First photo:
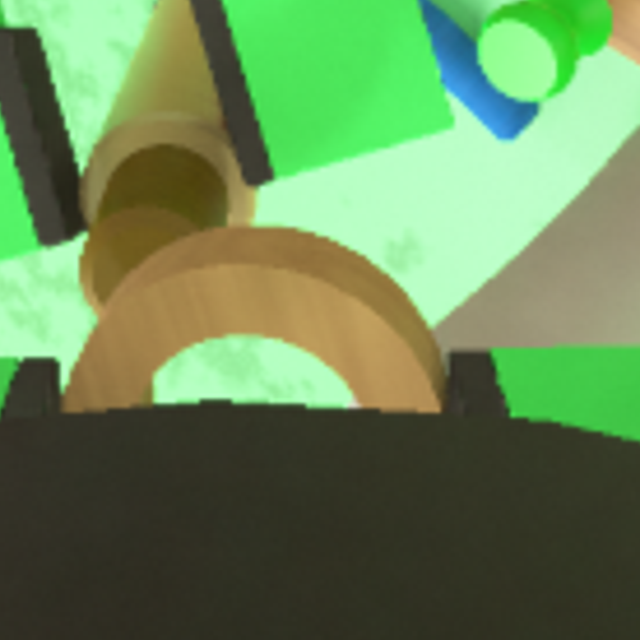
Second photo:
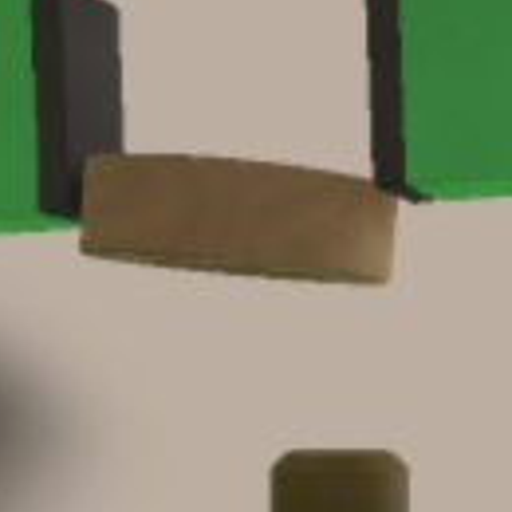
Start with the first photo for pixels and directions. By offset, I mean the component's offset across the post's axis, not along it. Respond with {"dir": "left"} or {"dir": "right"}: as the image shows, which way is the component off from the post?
{"dir": "right"}
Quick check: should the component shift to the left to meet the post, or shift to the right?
It should shift to the left.
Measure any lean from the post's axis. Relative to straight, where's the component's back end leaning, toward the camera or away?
It's leaning away from the camera.
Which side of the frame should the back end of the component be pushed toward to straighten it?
Right
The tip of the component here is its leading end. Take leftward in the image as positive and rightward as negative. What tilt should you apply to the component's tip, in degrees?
5°
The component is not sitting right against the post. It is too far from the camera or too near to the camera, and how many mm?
Too far from the camera, by 0.6 mm.
